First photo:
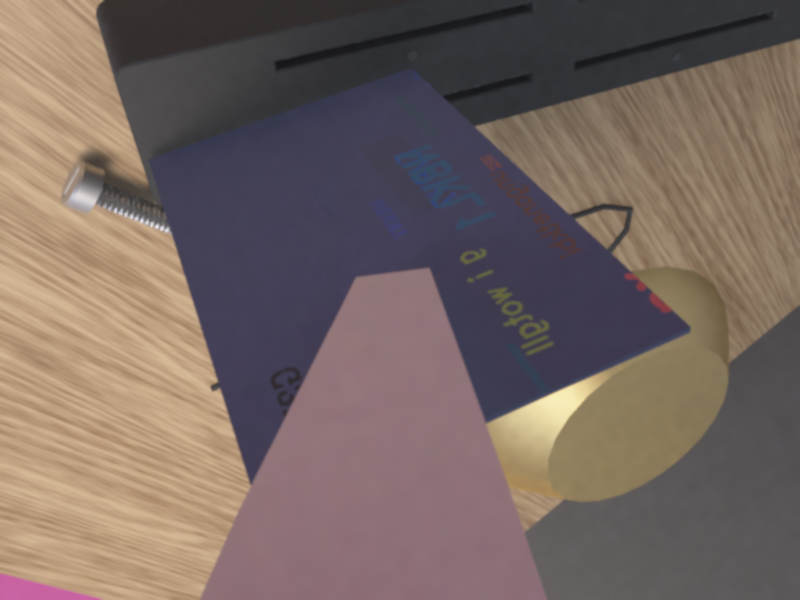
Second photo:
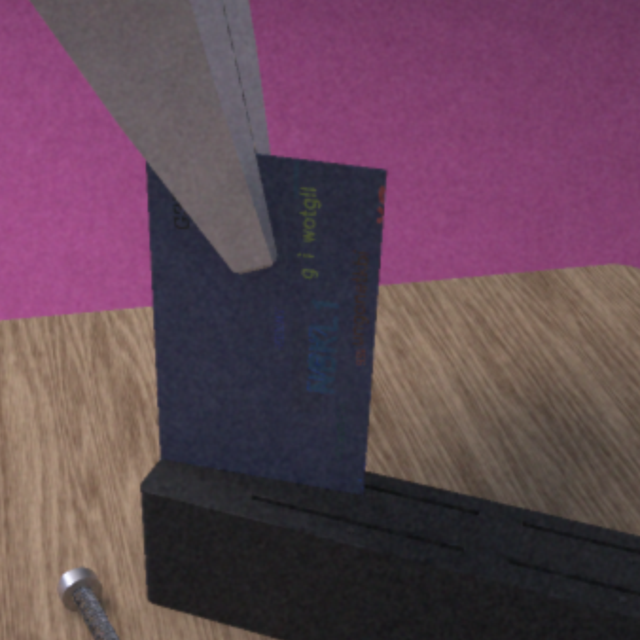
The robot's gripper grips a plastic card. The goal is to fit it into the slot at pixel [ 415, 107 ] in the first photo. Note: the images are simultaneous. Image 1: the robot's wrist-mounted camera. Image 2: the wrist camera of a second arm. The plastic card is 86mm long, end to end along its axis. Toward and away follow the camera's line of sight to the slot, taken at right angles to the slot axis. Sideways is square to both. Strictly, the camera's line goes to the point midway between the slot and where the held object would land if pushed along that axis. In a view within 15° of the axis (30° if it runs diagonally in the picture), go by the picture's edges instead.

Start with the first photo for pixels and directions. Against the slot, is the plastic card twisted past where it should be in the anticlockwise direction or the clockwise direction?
anticlockwise

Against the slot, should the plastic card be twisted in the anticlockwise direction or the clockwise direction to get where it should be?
clockwise

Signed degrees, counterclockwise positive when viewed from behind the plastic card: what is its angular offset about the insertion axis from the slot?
+6

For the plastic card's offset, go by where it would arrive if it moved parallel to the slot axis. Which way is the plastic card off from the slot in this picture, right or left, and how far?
Left, 21.0 mm

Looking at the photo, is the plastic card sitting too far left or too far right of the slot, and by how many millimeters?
Too far left, 21.0 mm

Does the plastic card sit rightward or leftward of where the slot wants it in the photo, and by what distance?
Leftward, 21.0 mm

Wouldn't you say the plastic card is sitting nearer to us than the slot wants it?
Yes

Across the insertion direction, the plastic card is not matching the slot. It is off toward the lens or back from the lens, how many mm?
Toward the lens, 19.5 mm.
